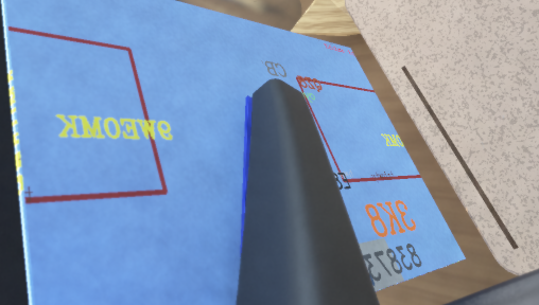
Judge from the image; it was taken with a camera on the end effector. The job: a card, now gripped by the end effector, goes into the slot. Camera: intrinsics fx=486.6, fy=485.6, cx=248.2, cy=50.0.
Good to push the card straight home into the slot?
Not yet. Swing the card's rear end 2.0° toward the bottom of the picture, pivoting on its tip. Shift the card 2.4 mm toward the bottom of the picture and 1.2 mm nearer to the camera. Then guide it straight in.
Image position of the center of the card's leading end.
[400, 141]
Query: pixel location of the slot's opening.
[454, 148]
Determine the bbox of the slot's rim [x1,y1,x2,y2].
[402, 68, 516, 245]
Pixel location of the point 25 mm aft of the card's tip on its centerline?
[337, 138]
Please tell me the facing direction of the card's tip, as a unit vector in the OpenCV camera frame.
[0.71, 0.15, 0.69]
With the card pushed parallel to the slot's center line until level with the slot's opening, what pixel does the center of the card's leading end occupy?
[448, 139]
